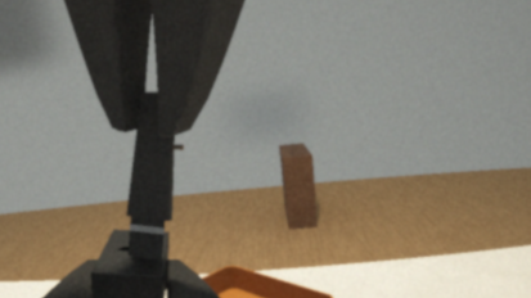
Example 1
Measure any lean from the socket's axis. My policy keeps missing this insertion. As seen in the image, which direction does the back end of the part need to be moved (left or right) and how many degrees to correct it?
Left, 4 degrees

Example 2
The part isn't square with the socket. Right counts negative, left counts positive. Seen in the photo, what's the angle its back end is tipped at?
-4°

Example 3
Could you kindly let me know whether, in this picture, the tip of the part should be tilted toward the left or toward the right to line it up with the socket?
The tip should be tilted toward the right.

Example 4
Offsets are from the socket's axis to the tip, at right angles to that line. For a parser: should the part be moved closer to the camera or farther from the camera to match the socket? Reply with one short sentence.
It should be moved farther from the camera.

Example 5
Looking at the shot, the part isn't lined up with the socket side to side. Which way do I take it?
Left

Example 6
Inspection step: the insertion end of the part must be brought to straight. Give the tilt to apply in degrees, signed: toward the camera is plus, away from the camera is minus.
-12°
